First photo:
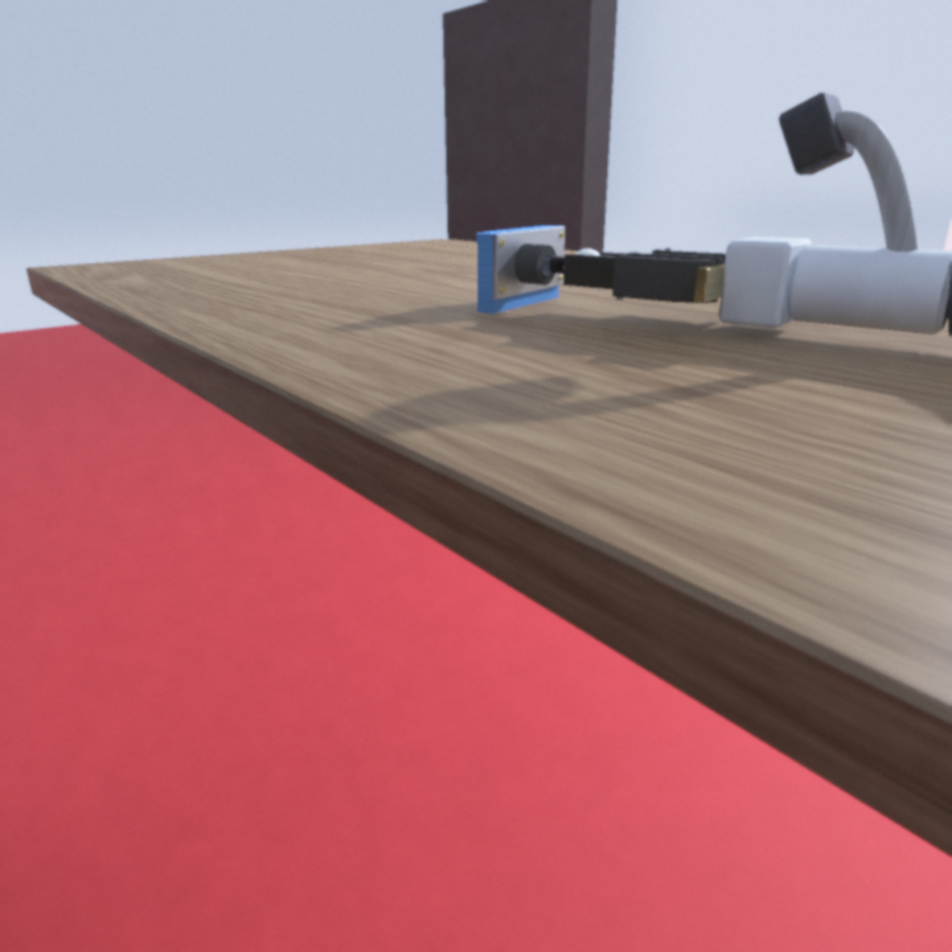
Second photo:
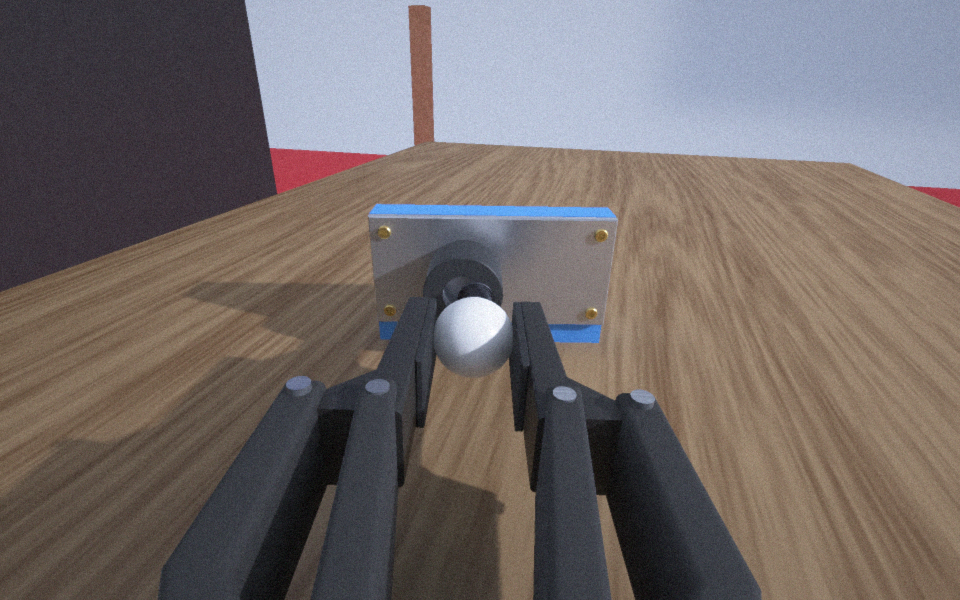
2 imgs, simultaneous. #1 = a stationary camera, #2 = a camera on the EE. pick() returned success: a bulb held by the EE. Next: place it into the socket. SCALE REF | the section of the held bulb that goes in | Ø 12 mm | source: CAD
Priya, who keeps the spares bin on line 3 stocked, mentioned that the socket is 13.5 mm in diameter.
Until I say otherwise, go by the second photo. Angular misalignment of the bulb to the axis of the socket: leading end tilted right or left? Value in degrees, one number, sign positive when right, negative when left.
0

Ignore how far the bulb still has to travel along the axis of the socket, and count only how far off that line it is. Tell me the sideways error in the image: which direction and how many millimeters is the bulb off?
Right, 4 mm

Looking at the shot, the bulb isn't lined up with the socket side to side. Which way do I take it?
Left

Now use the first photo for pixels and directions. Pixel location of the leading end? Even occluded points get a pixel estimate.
(552, 264)

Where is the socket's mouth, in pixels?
(547, 265)

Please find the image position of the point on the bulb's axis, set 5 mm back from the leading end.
(559, 264)

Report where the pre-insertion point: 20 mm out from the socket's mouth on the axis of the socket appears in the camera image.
(573, 266)

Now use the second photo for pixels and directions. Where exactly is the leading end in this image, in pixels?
(475, 297)

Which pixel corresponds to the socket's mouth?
(463, 295)

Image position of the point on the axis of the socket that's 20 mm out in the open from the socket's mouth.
(460, 324)

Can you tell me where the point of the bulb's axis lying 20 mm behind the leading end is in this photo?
(474, 327)

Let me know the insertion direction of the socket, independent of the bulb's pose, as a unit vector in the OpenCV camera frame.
[0.01, -0.43, 0.90]

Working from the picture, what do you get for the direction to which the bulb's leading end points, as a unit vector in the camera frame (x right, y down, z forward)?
[0.02, -0.44, 0.90]

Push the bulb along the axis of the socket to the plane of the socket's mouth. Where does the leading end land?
(475, 295)

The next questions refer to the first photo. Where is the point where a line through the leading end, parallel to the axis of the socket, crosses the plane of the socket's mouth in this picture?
(550, 264)

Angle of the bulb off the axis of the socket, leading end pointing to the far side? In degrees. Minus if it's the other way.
0
